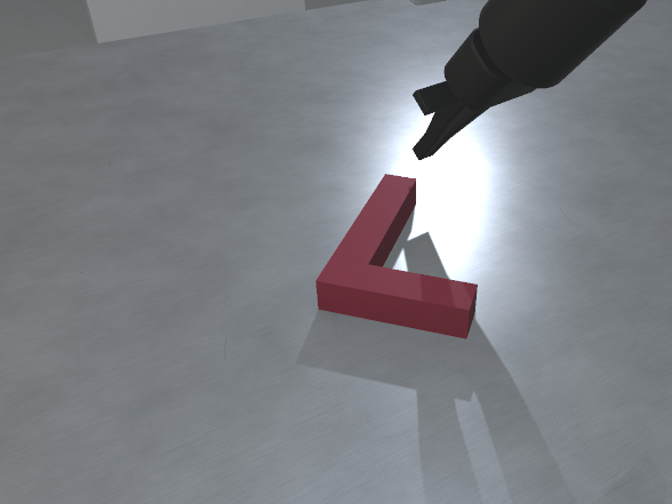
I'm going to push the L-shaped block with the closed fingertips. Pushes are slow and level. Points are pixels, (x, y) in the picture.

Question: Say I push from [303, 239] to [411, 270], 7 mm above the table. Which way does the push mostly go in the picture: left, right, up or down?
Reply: right

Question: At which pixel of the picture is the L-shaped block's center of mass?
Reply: [385, 257]

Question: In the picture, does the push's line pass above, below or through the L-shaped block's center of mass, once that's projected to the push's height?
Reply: Through it

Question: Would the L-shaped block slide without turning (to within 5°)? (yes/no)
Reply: yes
